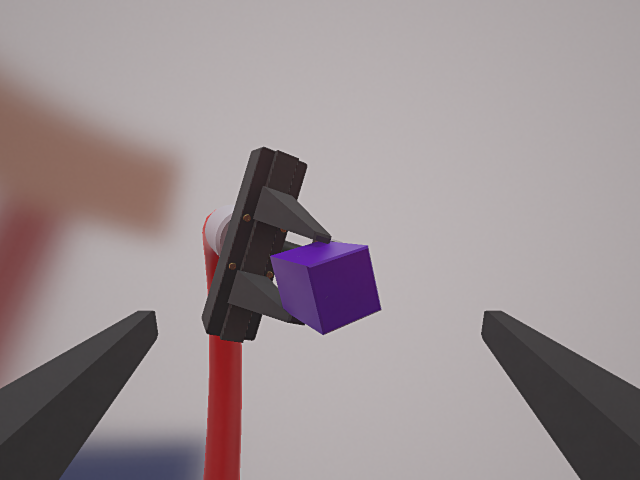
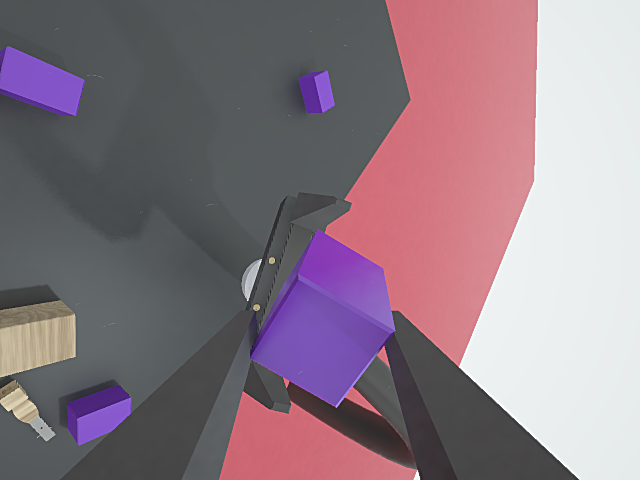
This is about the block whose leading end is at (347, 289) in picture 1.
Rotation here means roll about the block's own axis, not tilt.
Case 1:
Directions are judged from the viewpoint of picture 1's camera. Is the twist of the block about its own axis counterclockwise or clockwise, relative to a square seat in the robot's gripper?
Counterclockwise
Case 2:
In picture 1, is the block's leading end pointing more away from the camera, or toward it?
Toward
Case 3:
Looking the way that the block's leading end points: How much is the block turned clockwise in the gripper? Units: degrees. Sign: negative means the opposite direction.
30
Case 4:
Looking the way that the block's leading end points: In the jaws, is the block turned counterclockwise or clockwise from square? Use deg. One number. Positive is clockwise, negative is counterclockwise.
30
